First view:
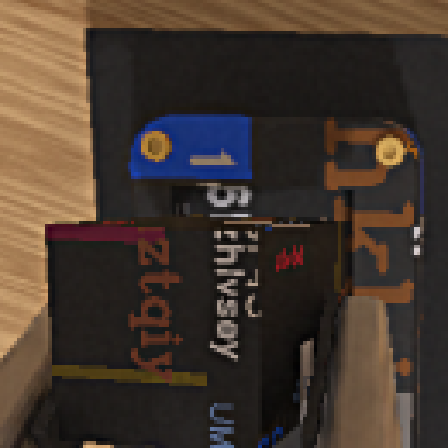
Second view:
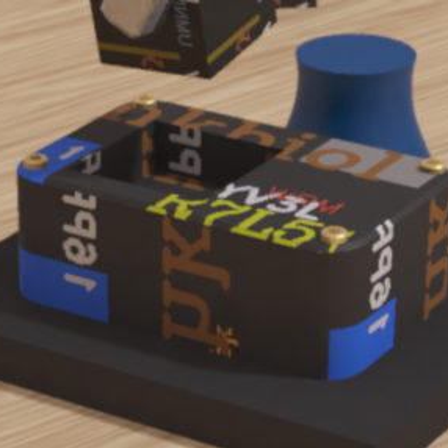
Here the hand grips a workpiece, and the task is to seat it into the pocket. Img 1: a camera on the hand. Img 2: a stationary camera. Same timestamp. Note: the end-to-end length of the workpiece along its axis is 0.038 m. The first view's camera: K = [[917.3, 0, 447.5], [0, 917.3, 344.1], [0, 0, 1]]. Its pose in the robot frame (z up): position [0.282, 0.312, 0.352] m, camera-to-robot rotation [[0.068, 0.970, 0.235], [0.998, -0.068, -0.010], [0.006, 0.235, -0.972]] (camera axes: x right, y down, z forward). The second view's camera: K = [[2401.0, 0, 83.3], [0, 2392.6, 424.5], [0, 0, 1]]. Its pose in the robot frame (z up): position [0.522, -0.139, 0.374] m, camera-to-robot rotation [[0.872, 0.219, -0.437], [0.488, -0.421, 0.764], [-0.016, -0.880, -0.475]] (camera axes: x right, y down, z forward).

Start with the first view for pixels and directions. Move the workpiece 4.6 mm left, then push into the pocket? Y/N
No. Swing the workpiece's rear end 10 deg right and 4 deg down in the image, pivoting on its leading end. Then make that move, and guide it straight in.

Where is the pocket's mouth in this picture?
(264, 277)

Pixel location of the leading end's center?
(264, 301)

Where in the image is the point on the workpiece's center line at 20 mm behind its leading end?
(212, 319)

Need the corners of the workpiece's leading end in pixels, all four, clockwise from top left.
(183, 214), (346, 220), (344, 388), (186, 378)

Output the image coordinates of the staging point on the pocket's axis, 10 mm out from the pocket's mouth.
(253, 286)

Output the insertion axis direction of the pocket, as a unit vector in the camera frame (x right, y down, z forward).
[-0.01, -0.24, 0.97]

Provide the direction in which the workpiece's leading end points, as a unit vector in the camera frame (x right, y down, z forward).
[0.16, -0.17, 0.97]

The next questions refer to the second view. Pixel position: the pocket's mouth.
(177, 159)

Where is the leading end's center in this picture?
(189, 43)

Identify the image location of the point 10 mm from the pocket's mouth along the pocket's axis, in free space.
(177, 114)

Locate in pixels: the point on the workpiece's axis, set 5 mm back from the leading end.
(185, 21)

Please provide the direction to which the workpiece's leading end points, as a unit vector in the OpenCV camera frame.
[0.16, 0.82, 0.56]

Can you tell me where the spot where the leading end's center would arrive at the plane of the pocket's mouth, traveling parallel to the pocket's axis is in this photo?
(188, 152)

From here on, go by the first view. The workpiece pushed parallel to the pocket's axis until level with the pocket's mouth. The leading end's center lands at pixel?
(288, 277)
